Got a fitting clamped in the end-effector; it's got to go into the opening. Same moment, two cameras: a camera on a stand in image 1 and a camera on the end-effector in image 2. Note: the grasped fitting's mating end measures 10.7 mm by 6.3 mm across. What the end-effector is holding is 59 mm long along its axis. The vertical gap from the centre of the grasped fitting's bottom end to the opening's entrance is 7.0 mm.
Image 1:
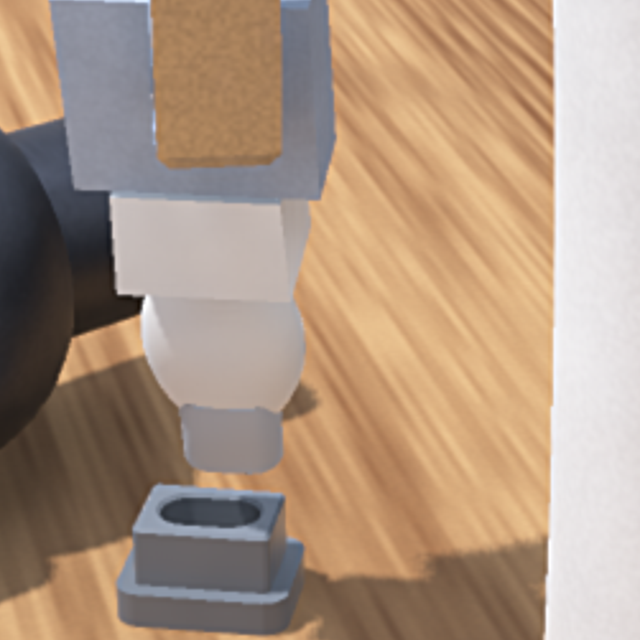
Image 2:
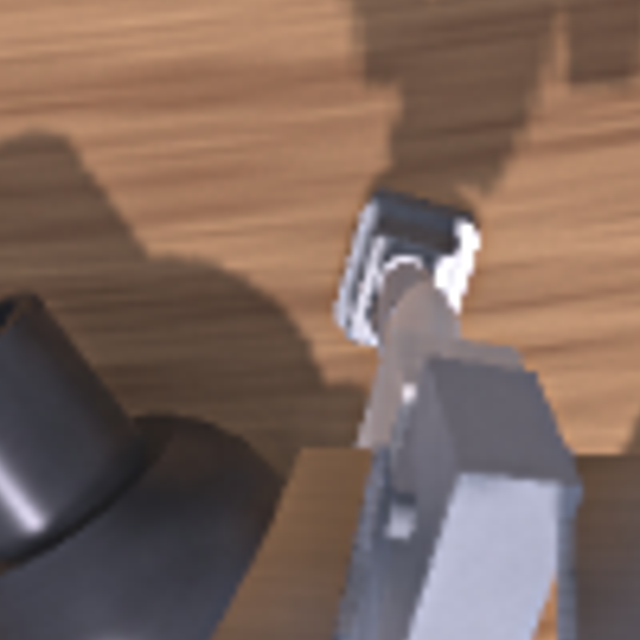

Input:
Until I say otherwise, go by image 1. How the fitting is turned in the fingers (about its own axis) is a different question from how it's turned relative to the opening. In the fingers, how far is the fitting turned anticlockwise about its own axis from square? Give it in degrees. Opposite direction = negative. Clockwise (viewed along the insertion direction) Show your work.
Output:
Across its leading end, its midline runs from (188, 453) to (281, 457)
Square in the fingers, that would run from (187, 460) to (281, 449)
So it's rolled about 15° clockwise
Answer: -15
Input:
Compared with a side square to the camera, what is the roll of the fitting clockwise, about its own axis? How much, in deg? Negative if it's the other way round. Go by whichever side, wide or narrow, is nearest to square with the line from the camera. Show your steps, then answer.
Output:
Across its leading end, its midline runs from (188, 453) to (281, 457)
Square to the camera, that would run from (187, 460) to (281, 450)
So it's rolled about 13° clockwise
Answer: 13
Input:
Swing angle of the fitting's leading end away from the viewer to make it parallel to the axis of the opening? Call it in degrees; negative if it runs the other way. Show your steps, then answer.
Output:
If it were straight, the fitting would be seen about 62° from end-on
It's seen about 50° from end-on
Its tail end leans 62 - 50 = 12° toward the viewer, so its leading end points away from the viewer
Answer: -12
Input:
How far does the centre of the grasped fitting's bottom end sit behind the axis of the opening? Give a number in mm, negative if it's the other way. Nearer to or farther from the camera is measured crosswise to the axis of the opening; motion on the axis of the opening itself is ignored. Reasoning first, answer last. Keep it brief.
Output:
Image 1: leading end at (234, 455), opening at (210, 509)
Image 2: leading end at (403, 300), opening at (400, 298)
Let g be the gap along the axis, d the offset away from image 1's camera, and s the offset to the right in image 1
s ≈ 2.8 mm
In image 1 it looks 5.7 mm out along the axis: 0.87 g + 0.49 d = 5.7
In image 2 it looks 0.3 mm across the axis (right is positive): -0.99 d - 0.16 s = 0.3
Solving: g = 7.0 mm, d = -0.8 mm
Answer: -0.8
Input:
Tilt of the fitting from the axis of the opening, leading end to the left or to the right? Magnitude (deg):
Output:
3° right
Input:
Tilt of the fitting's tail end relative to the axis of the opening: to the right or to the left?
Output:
Left
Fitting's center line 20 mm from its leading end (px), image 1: (220, 306)
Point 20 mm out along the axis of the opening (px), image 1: (204, 344)
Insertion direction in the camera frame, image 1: [-0.03, 0.91, 0.42]
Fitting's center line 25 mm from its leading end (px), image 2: (431, 404)
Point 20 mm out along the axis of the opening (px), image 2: (385, 367)
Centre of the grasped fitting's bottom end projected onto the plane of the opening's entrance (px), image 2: (407, 278)
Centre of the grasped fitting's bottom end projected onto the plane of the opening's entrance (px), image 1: (236, 512)
